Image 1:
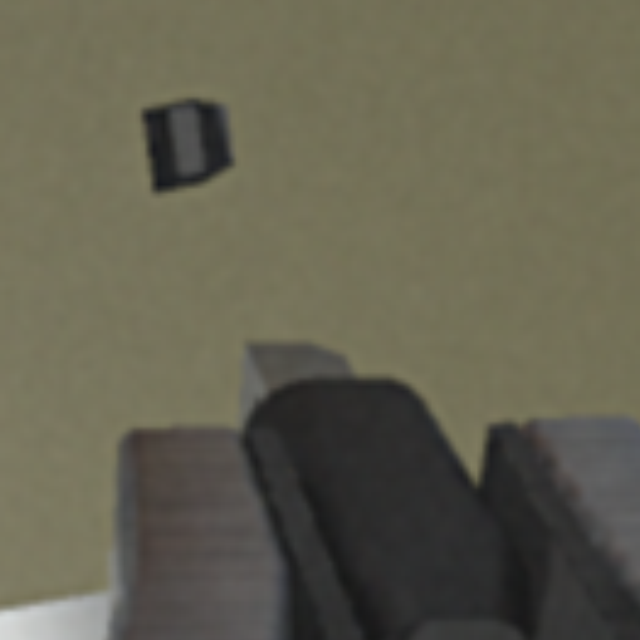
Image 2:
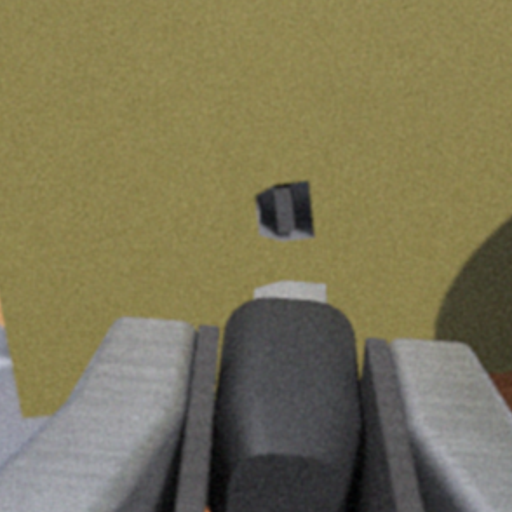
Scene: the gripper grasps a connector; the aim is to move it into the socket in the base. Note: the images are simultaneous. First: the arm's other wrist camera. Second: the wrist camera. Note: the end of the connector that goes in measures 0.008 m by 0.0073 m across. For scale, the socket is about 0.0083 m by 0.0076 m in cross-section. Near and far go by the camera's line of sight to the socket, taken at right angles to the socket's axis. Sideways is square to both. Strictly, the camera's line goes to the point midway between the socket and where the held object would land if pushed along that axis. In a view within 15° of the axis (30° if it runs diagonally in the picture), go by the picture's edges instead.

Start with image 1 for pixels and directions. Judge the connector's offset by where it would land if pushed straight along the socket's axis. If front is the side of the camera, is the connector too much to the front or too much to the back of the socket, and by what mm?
Too much to the back, 2.4 mm.
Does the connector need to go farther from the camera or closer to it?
Closer to the camera, by 2.4 mm.
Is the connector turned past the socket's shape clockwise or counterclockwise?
clockwise
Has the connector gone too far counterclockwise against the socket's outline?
No
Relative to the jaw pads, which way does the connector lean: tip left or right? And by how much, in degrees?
Left, 1.1°
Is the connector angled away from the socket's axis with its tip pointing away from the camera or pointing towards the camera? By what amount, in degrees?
Away, 0.4°
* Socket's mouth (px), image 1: (189, 143)
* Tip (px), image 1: (289, 390)
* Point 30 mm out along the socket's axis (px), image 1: (252, 284)
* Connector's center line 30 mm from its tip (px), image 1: (401, 614)
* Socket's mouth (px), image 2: (284, 212)
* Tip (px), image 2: (287, 315)
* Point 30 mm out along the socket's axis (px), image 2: (288, 292)
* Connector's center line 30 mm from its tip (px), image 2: (285, 457)
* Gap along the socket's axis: 42.9 mm
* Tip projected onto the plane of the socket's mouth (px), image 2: (282, 194)
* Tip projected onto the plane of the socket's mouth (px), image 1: (192, 169)
